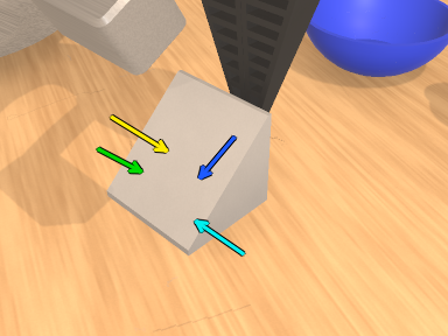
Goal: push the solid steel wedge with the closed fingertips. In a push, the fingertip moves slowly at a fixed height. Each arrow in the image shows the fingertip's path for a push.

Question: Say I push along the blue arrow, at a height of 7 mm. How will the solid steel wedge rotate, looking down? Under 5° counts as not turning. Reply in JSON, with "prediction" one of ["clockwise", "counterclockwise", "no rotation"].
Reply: {"prediction": "no rotation"}
